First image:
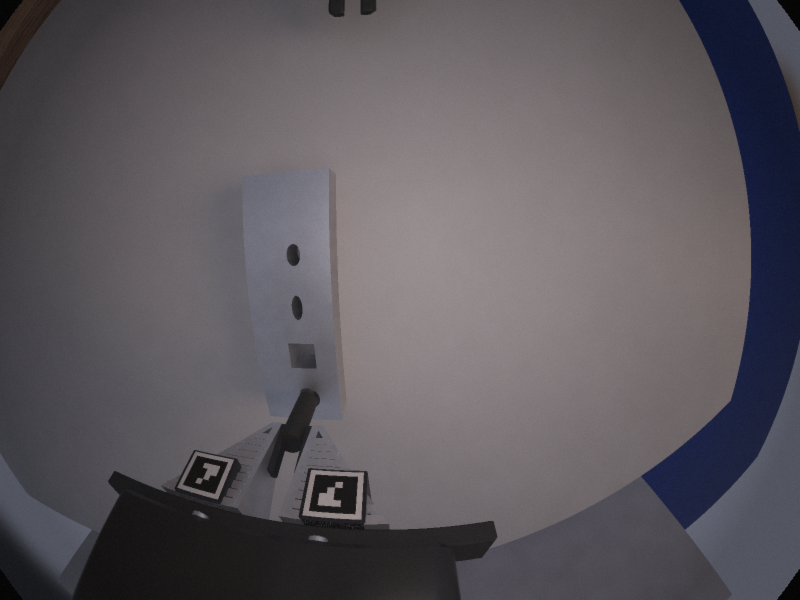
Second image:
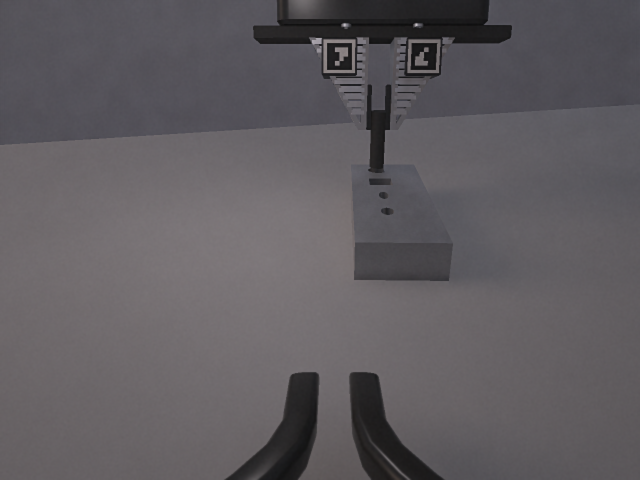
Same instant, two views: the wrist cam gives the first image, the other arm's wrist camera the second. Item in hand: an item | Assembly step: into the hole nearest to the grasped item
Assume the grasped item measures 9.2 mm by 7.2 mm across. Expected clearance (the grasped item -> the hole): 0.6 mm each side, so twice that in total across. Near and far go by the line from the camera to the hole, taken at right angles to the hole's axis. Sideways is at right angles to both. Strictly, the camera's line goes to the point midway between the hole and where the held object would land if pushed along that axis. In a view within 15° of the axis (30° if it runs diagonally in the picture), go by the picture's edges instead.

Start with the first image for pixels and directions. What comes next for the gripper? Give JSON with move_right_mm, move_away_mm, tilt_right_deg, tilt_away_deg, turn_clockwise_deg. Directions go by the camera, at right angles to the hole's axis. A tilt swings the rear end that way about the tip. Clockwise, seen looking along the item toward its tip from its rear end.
{"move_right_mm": 0.1, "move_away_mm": 0.3, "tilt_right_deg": 0, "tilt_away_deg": 0, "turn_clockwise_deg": 0}
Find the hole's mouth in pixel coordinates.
(308, 398)
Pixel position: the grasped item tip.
(307, 400)
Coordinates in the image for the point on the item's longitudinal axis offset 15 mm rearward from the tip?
(298, 420)
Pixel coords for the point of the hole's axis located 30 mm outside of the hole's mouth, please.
(290, 442)
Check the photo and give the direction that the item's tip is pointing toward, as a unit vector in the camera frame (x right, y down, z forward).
[-0.03, -0.25, 0.97]
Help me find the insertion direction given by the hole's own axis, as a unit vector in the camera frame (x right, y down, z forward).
[-0.03, -0.25, 0.97]
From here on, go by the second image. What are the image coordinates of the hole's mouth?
(377, 170)
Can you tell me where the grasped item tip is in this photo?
(378, 166)
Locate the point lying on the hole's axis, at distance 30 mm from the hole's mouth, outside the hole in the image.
(380, 113)
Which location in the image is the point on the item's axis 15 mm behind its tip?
(379, 138)
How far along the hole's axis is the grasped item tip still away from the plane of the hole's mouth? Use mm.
2.1 mm
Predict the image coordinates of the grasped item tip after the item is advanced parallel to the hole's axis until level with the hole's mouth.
(377, 170)
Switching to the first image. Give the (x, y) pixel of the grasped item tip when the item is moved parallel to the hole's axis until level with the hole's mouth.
(308, 397)
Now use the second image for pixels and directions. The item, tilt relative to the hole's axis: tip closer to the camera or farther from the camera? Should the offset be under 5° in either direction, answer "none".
none
